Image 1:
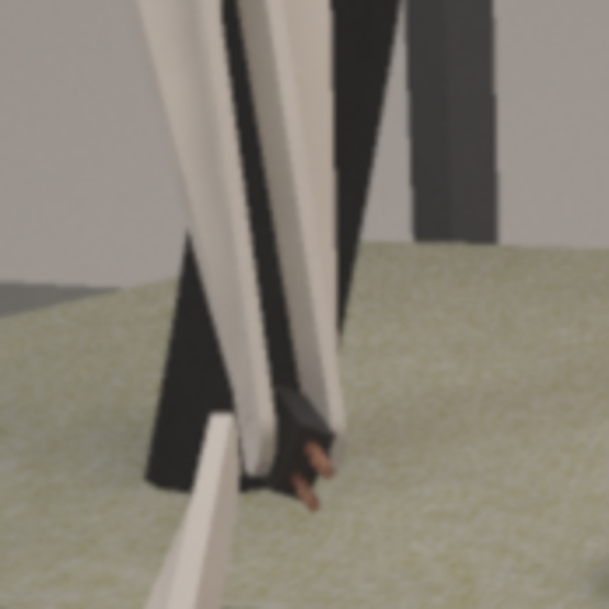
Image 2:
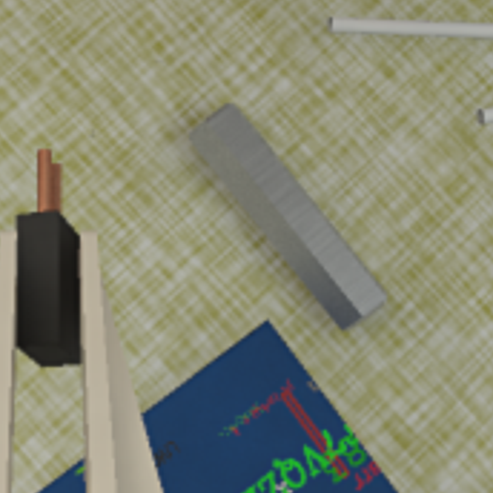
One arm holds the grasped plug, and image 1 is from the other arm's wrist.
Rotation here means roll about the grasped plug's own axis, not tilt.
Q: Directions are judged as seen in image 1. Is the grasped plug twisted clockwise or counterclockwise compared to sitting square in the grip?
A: Clockwise
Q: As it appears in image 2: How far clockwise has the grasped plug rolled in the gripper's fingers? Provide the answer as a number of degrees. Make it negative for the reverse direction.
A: -17
